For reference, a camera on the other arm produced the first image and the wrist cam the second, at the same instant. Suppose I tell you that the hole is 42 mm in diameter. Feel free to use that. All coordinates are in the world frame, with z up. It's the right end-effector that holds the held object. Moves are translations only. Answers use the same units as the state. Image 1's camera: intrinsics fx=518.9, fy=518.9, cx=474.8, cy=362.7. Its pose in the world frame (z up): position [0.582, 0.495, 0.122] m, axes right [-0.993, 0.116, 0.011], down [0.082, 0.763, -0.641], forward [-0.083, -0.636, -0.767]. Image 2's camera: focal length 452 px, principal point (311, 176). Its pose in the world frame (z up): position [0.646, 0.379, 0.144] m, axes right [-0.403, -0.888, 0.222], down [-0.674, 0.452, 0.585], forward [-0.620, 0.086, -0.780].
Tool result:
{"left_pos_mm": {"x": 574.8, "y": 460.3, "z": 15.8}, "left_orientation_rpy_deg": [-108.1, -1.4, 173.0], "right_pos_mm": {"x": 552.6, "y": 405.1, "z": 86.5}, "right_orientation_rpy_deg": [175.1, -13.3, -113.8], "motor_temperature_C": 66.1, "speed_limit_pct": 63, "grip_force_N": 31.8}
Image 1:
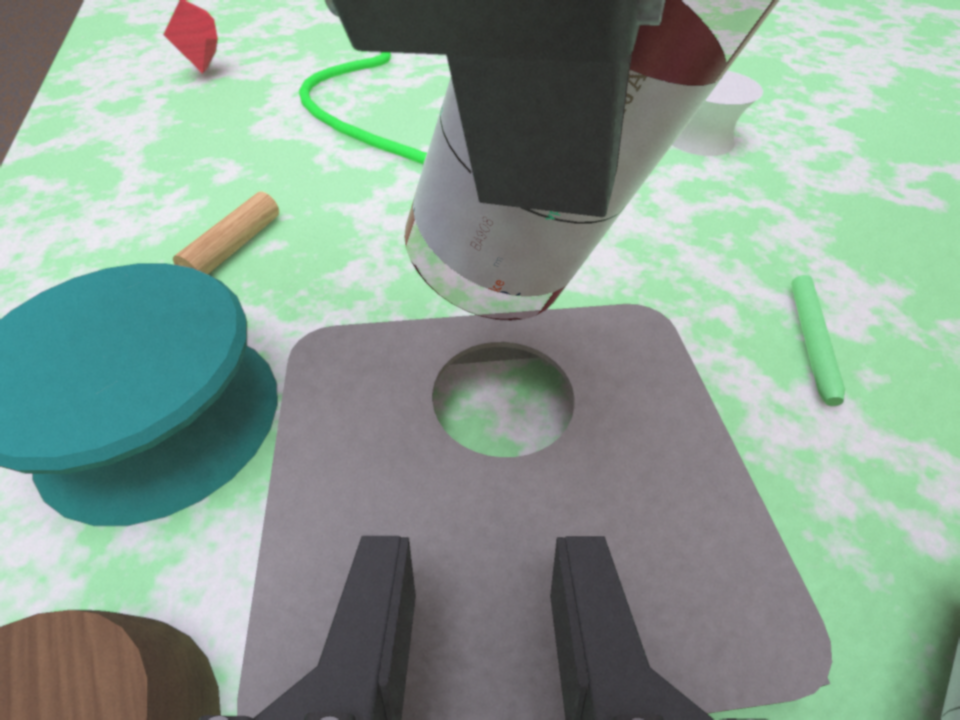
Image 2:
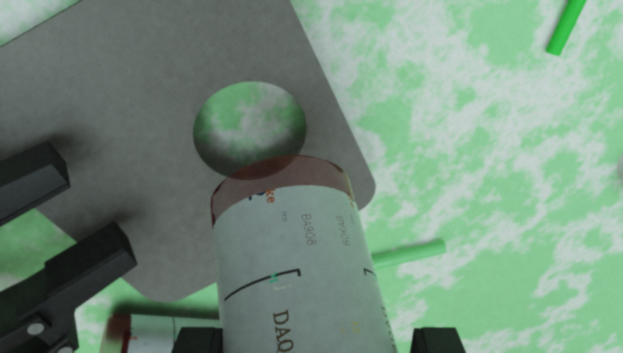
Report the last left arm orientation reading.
[-108.1, -1.4, 173.0]
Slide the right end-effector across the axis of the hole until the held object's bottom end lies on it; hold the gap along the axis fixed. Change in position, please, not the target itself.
{"x": -6.0, "y": 6.4, "z": 0.0}
